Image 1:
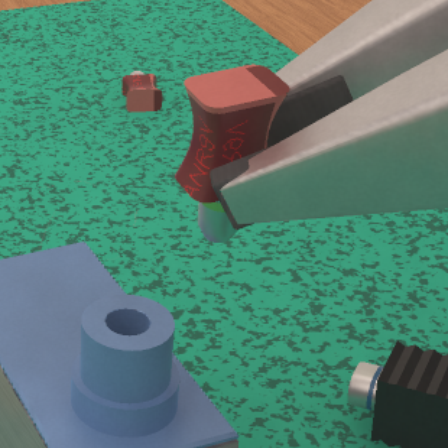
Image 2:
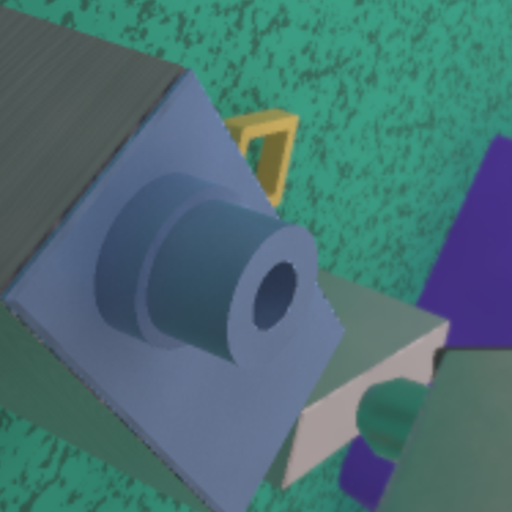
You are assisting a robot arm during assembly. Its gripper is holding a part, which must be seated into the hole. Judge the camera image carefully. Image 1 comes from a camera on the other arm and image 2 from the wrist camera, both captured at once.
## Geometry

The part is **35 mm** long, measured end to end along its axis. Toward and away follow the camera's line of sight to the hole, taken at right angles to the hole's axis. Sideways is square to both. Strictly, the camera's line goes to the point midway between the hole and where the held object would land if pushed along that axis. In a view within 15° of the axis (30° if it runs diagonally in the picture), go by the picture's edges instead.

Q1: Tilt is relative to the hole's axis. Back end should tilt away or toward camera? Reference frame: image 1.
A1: away
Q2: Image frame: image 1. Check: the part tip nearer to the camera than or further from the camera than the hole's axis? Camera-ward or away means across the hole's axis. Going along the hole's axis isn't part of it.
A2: nearer
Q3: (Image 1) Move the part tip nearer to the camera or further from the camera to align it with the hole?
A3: further
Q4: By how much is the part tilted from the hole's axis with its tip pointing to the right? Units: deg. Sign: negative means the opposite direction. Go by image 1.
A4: -1
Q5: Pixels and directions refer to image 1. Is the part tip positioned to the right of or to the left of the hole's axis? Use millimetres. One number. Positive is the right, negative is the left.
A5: 17.3
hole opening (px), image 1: (127, 321)
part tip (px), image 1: (217, 234)
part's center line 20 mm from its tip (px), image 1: (227, 153)
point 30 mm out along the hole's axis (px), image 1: (133, 207)
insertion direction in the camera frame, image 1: [0.05, 0.87, 0.50]
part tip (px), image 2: (369, 408)
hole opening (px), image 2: (275, 296)
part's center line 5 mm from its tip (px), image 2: (405, 420)
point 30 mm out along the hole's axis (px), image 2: (456, 364)
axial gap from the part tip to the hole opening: 27.8 mm
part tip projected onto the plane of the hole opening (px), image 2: (189, 332)
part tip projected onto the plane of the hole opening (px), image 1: (207, 342)
